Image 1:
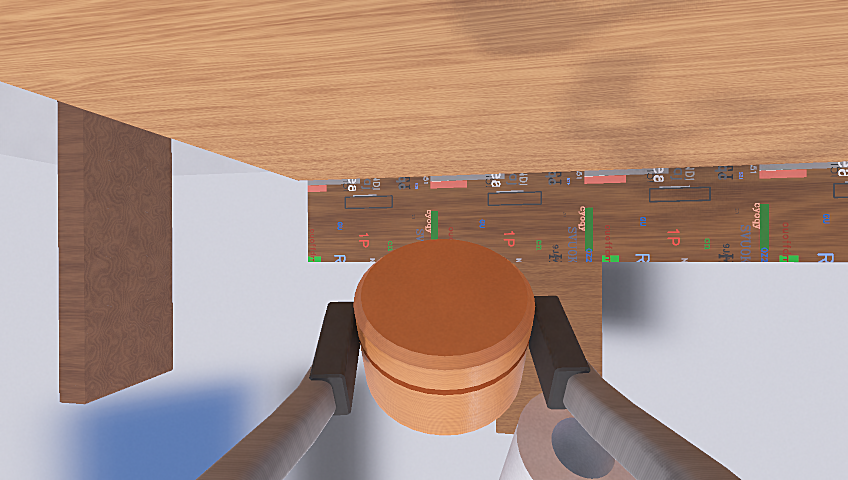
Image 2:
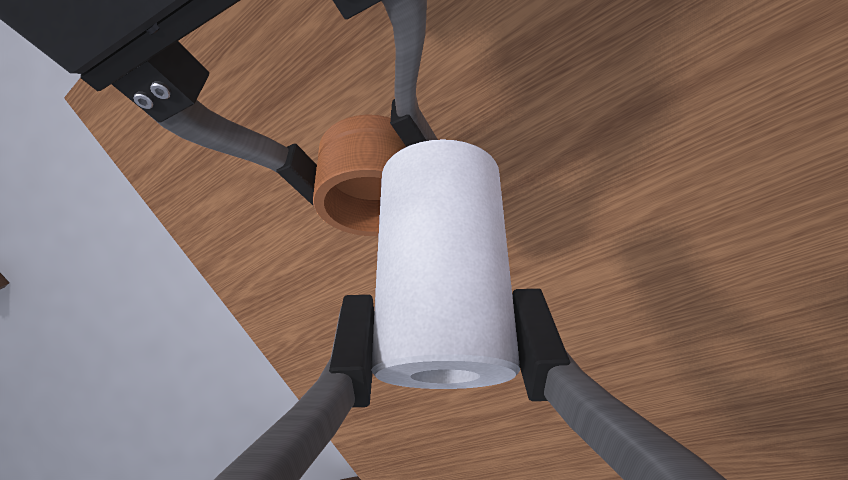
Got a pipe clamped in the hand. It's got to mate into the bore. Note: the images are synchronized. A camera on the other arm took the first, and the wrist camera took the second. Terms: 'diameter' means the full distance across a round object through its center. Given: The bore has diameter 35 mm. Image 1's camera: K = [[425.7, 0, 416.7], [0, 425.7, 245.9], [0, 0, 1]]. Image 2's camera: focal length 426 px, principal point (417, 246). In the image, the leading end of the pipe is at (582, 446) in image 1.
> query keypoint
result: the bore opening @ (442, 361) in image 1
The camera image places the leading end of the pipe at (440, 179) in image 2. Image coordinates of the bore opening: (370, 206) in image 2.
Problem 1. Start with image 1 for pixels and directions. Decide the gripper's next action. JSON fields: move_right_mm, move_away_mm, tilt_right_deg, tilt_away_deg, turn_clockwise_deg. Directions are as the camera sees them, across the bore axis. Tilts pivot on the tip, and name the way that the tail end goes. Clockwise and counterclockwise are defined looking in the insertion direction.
{"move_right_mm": -40.1, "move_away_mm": 4.5, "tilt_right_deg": 3, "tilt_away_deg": 0, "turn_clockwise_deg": 0}
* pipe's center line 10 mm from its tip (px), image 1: (573, 463)
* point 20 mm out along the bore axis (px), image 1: (442, 401)
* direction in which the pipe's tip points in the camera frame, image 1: [0.02, -0.77, -0.64]
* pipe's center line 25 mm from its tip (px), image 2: (442, 254)
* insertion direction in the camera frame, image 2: [-0.03, -0.86, 0.51]
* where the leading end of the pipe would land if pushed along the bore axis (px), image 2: (437, 144)
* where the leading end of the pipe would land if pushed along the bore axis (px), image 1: (595, 417)
